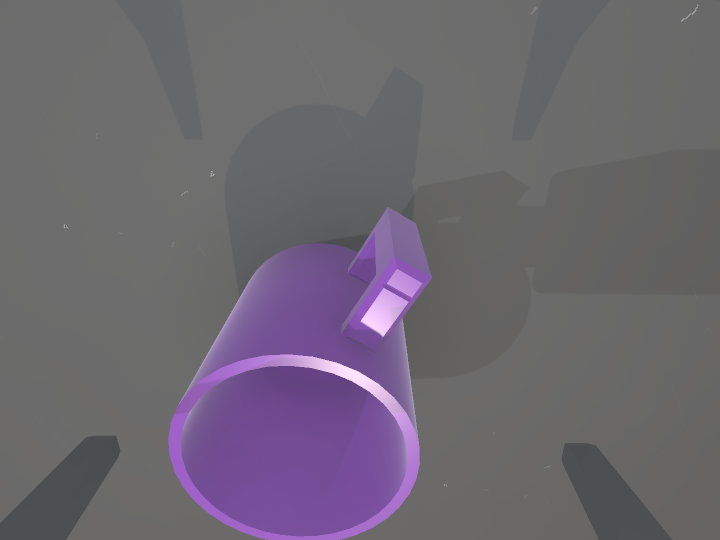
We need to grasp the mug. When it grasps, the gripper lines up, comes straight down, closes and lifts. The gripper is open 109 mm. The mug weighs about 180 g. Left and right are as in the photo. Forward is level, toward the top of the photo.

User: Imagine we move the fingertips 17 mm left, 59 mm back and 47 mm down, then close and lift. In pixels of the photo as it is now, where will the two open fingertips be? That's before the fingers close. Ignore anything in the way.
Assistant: (168, 466) and (446, 471)

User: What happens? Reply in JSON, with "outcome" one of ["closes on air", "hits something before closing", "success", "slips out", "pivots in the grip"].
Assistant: {"outcome": "closes on air"}

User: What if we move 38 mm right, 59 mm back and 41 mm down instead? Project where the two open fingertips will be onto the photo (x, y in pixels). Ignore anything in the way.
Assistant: (304, 481) and (593, 486)

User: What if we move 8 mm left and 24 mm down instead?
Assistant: (133, 380) and (502, 386)

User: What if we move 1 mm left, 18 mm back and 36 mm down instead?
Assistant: (179, 404) and (507, 409)

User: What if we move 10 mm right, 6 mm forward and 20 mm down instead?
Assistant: (185, 375) and (574, 380)
